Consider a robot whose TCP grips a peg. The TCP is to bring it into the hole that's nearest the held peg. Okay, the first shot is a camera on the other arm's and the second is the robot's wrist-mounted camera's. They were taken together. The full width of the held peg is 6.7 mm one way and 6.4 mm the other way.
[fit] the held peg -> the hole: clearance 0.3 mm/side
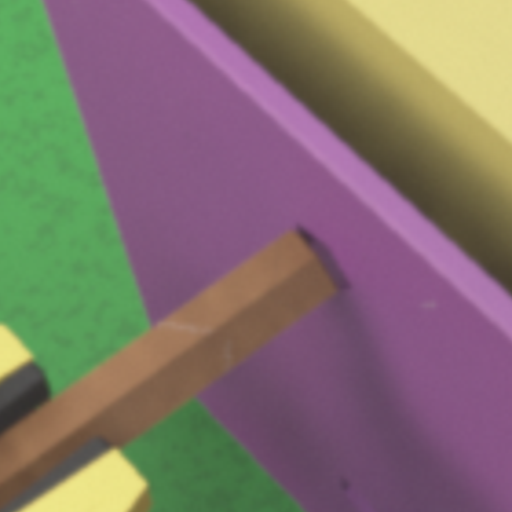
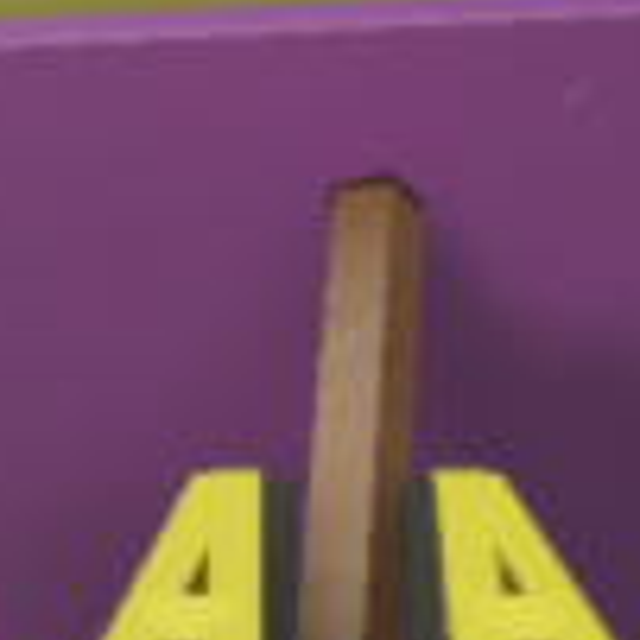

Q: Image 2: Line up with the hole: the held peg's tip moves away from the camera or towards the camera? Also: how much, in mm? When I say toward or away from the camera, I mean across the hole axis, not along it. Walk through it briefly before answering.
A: Image 2: tip at (374, 207), hole at (374, 206)
Image 1: tip at (316, 260), hole at (322, 259)
Let g be the gap along the axis, d the offset away from image 2's camera, and s the offset to the right in image 2
s ≈ 0.0 mm
In image 2 it looks 0.1 mm out along the axis: 0.74 g + 0.67 d = 0.1
In image 1 it looks 0.5 mm out along the axis: 0.96 g + 0.25 d - 0.13 s = 0.5
Solving: g = 0.7 mm, d = -0.6 mm
Answer: 0.6 mm away
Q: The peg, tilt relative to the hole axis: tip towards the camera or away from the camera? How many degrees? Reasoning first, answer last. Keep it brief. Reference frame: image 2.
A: Tip at (374, 207)
30 mm back along its center line: (346, 601)
If it were straight, that would be at (398, 573)
The difference has a component of 31.4 px away from the camera
At about 8.55 px/mm, that's 31.4 / 8.55 = 3.7 mm
Its tail end leans asin(3.7 / 30) = 7° that way, so its tip points towards the camera
Answer: 7° towards
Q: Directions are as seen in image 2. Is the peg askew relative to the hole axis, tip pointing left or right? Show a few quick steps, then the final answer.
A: Tip at (374, 207)
30 mm back along its center line: (346, 601)
If it were straight, that would be at (398, 573)
The difference has a component of 54.1 px left
At about 16.24 px/mm, that's 54.1 / 16.24 = 3.3 mm
Its tail end leans asin(3.3 / 30) = 6° that way, so its tip points right
Answer: Right
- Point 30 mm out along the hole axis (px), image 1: (42, 480)
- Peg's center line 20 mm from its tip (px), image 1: (123, 399)
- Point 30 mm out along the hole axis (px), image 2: (397, 569)
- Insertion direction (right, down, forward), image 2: [0.00, -0.69, 0.72]
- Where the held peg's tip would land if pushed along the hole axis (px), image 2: (374, 200)
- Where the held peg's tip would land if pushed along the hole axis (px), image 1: (321, 255)
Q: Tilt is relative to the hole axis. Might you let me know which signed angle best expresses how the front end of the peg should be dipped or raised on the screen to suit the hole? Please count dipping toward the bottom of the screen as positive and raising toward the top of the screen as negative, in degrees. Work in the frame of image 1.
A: -2°
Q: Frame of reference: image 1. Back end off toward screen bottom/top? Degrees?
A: Toward screen top, 2°
